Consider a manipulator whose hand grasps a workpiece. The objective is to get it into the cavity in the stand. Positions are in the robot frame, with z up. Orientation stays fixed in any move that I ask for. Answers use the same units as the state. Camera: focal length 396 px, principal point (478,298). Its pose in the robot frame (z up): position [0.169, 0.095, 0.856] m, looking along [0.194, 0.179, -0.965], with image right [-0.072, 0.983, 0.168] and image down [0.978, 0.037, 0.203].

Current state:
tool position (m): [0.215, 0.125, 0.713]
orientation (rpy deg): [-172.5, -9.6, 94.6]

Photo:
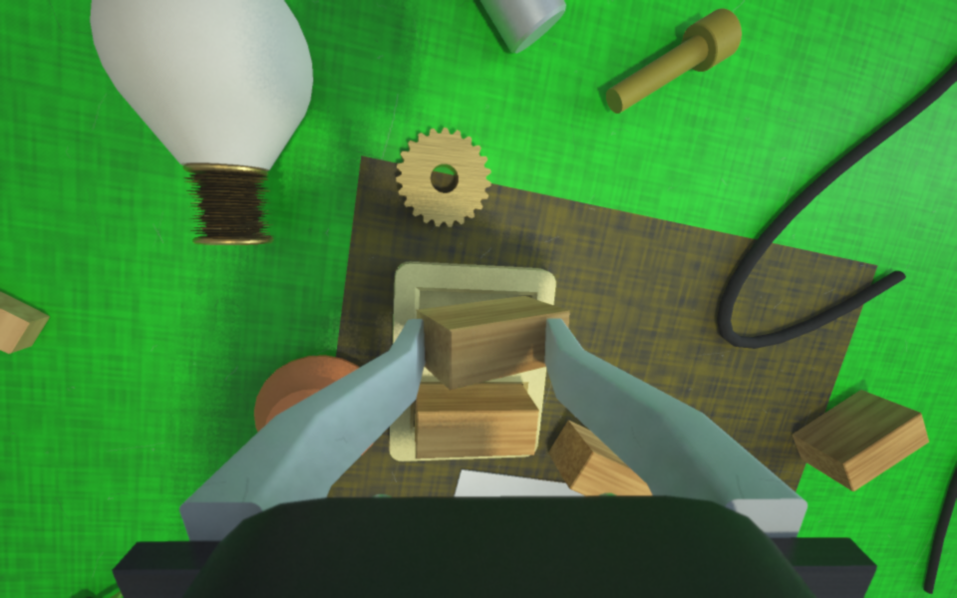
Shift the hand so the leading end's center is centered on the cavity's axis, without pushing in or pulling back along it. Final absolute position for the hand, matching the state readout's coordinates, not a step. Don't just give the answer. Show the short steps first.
Now at [0.215, 0.125, 0.713]
Move by [-0.001, 0.003, 0.000]
x: 0.215 - 0.001 = 0.214
y: 0.125 + 0.003 = 0.128
z: 0.713 + 0.000 = 0.713
Answer: [0.214, 0.128, 0.713]
